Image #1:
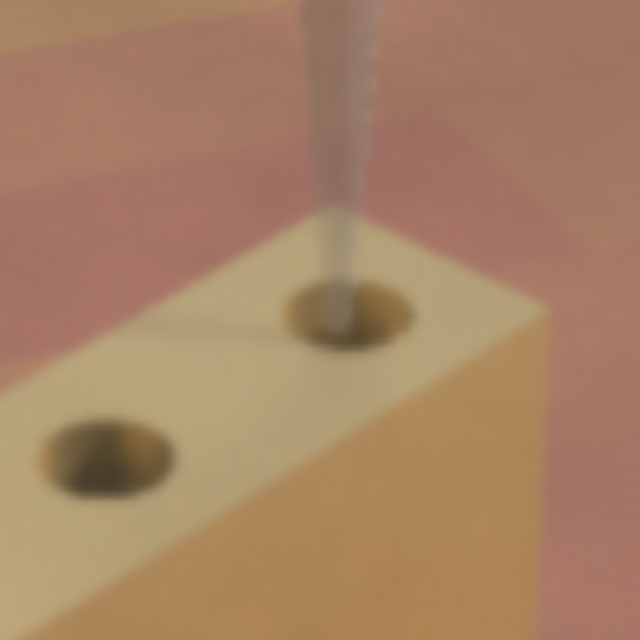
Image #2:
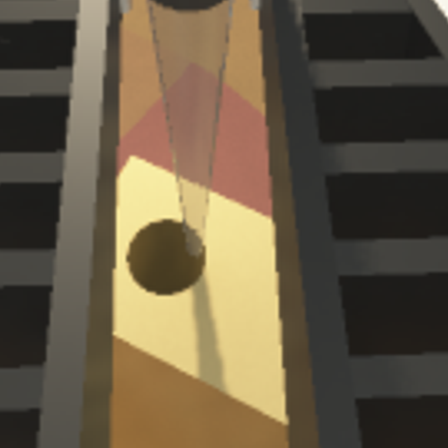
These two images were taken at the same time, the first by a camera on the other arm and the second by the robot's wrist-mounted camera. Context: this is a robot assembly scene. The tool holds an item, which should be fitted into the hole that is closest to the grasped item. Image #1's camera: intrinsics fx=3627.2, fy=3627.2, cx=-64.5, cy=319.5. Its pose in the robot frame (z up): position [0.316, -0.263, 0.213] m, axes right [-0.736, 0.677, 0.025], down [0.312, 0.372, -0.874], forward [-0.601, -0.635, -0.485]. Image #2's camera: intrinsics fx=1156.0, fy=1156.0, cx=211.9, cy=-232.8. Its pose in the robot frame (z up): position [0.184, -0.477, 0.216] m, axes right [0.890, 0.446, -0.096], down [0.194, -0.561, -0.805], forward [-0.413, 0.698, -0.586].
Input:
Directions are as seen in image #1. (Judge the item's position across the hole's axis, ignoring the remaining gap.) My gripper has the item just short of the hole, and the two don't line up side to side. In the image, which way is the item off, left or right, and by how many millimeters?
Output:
Left, 1 mm
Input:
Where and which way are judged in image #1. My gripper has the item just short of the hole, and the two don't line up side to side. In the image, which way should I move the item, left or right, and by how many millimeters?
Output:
Right, 1 mm
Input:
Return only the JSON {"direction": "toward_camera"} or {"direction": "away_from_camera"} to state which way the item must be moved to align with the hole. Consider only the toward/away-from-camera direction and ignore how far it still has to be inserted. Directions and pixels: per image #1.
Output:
{"direction": "away_from_camera"}
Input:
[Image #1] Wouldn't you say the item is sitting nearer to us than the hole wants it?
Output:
Yes
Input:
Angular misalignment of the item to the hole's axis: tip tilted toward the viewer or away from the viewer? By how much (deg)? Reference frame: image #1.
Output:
0°
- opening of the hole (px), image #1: (347, 314)
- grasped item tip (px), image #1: (337, 327)
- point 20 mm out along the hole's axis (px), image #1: (350, 79)
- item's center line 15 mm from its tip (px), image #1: (339, 150)
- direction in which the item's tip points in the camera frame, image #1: [0.05, 0.84, 0.55]
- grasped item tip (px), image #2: (195, 249)
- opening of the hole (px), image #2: (166, 256)
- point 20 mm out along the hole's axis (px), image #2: (161, 165)
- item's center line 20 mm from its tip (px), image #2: (193, 157)
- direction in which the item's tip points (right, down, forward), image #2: [0.00, 0.78, 0.63]
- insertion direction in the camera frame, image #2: [0.00, 0.78, 0.63]
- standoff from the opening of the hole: 1 mm
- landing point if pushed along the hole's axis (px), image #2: (195, 254)
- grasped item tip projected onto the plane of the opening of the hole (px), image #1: (337, 340)
